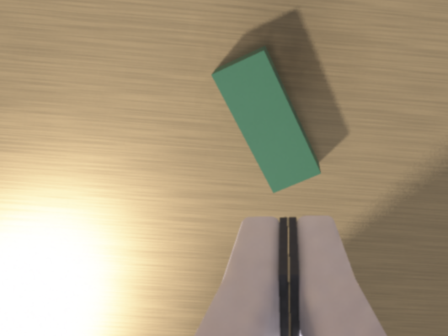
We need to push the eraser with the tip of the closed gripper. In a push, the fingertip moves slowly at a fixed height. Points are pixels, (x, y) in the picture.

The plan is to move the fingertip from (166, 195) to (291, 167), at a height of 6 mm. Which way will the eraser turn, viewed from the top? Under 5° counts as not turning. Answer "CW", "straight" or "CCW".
CCW
